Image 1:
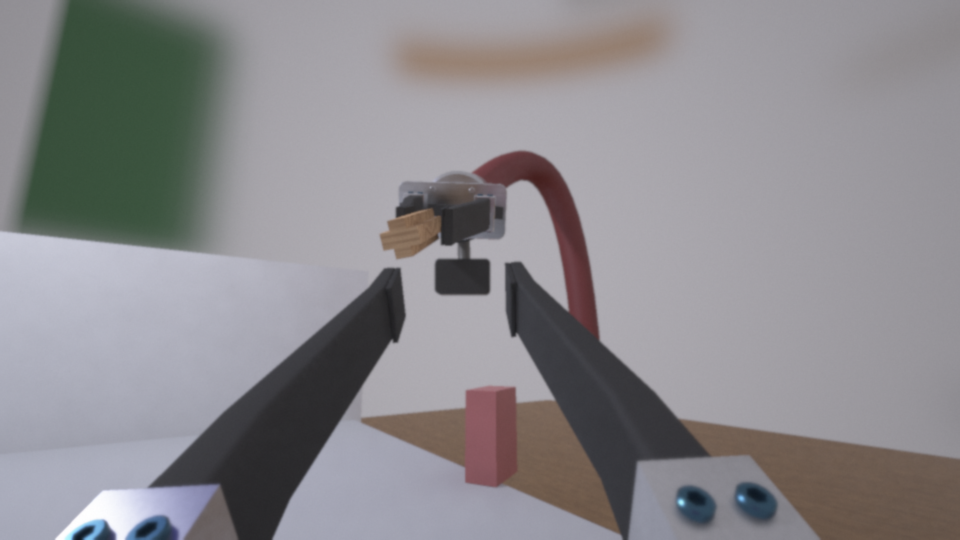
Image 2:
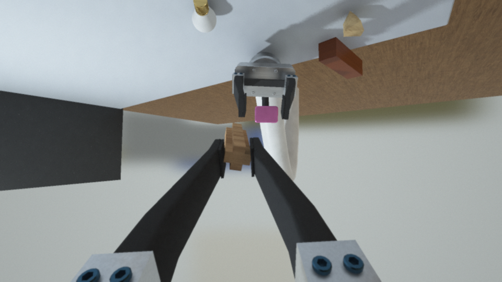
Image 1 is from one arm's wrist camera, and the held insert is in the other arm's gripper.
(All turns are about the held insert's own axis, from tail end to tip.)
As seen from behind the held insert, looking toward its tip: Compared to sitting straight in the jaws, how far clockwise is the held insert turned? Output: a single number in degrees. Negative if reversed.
+13.4
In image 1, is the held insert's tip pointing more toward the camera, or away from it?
toward
